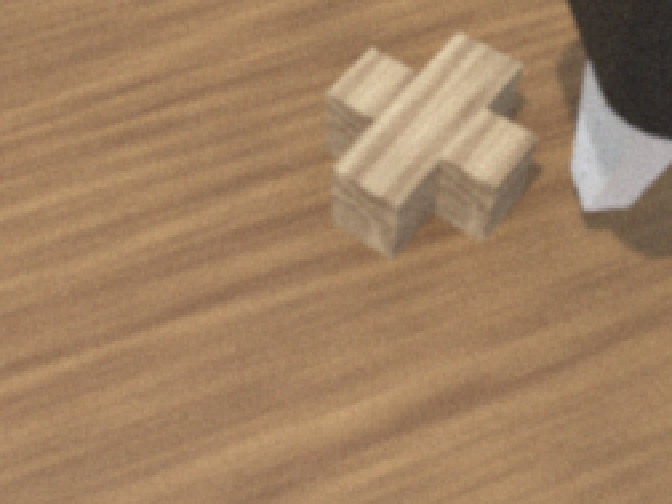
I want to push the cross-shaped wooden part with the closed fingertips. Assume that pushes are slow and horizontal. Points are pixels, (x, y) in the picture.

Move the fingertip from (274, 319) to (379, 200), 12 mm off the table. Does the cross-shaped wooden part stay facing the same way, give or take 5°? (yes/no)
yes
